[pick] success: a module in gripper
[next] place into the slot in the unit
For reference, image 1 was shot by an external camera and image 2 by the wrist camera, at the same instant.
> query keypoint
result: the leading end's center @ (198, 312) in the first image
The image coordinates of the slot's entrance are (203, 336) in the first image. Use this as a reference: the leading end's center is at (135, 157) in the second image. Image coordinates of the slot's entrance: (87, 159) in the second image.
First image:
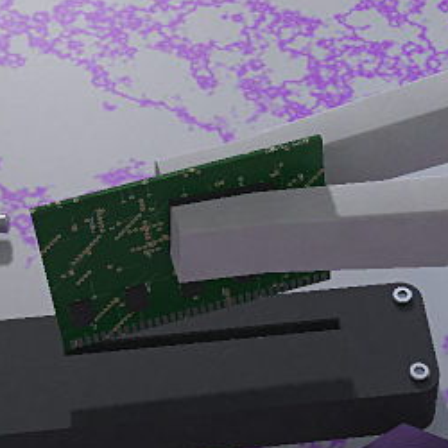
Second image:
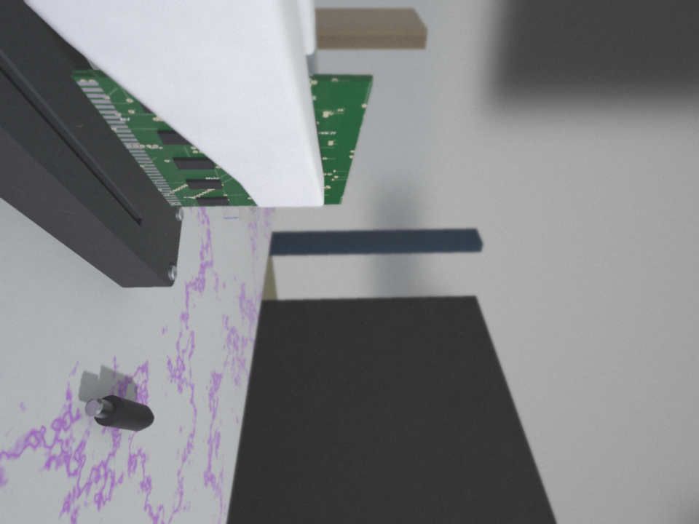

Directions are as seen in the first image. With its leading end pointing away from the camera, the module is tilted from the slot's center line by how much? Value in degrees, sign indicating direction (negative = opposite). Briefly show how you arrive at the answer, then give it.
If it were straight, the module would be seen about 38° from end-on
It's seen about 36° from end-on
Its tail end leans 38 - 36 = 2° closer to the camera, so its leading end points farther from the camera
Answer: 2
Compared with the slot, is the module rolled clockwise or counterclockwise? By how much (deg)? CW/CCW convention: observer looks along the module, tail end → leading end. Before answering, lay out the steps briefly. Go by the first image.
Across its leading end, its midline runs from (69, 347) to (324, 278)
Matched to the slot, that would run from (67, 331) to (329, 294)
So it's rolled about 9° counterclockwise
Answer: 9° counterclockwise
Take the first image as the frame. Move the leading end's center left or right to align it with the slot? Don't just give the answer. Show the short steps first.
Leading end at (198, 312), slot at (203, 336)
Gap along the axis ≈ 11.5 mm
Pushed straight in, it lands at (199, 340)
Its miss has a component of 3.6 px left
Scale that way ≈ 3.85 px/mm
Offset = 3.6 / 3.85 = 0.9 mm
Answer: right
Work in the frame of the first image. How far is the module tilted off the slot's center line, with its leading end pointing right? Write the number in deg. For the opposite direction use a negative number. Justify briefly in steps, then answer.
Leading end at (198, 312)
50 mm back along its center line: (180, 191)
If it were straight, that would be at (195, 182)
The difference has a component of 15.4 px left
At about 4.23 px/mm, that's 15.4 / 4.23 = 3.6 mm
Its tail end leans asin(3.6 / 50) = 4° that way, so its leading end points right
Answer: 4
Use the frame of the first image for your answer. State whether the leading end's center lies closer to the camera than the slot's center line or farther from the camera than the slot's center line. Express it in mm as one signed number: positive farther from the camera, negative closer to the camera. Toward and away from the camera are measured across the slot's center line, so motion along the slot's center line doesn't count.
-1.1
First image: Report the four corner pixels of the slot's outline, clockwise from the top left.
(64, 345), (337, 319), (339, 328), (65, 354)
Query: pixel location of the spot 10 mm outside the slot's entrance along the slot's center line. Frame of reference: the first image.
(202, 313)
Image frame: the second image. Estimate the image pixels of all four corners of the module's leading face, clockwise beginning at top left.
(74, 73), (170, 201), (169, 205), (74, 81)
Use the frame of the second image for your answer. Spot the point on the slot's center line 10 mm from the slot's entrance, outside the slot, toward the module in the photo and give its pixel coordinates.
(126, 158)
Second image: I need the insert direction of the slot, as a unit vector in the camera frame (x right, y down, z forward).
[-1.00, 0.02, -0.03]
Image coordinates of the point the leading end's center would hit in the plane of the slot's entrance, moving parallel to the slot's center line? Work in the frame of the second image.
(89, 158)
